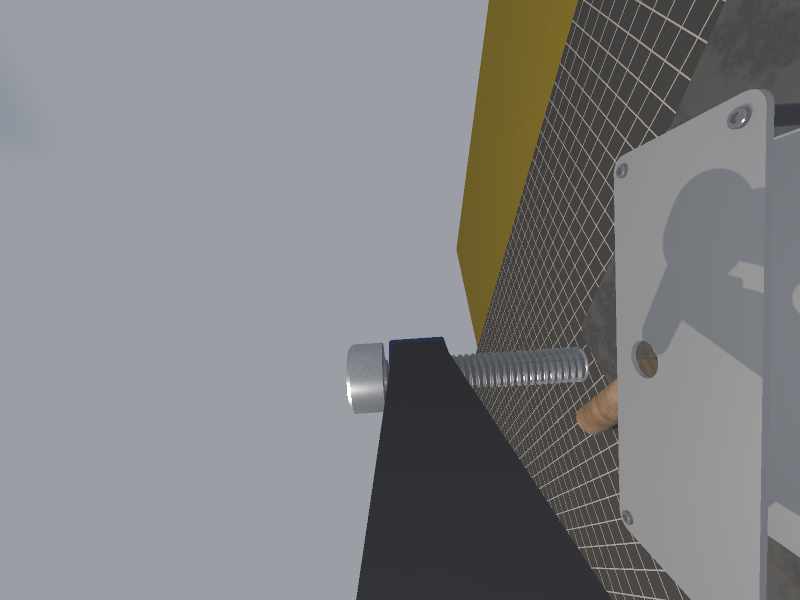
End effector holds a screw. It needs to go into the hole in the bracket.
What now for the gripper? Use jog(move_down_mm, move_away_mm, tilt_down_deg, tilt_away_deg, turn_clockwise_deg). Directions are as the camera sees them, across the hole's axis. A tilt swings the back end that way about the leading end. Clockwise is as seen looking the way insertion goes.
jog(-0.2, 0.2, 0, 0, 0)
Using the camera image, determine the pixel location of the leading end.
(580, 363)
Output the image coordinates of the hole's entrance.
(643, 359)
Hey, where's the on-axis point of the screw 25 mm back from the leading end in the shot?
(506, 368)
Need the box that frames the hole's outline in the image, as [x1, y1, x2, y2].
[631, 340, 657, 378]
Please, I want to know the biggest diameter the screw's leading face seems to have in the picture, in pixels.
35
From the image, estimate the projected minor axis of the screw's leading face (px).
17
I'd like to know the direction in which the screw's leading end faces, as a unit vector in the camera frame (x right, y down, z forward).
[1.00, -0.06, 0.01]
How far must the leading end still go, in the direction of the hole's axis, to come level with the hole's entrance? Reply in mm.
21.7 mm
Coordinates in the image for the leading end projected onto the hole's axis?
(580, 363)
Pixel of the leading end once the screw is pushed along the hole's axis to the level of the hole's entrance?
(644, 359)
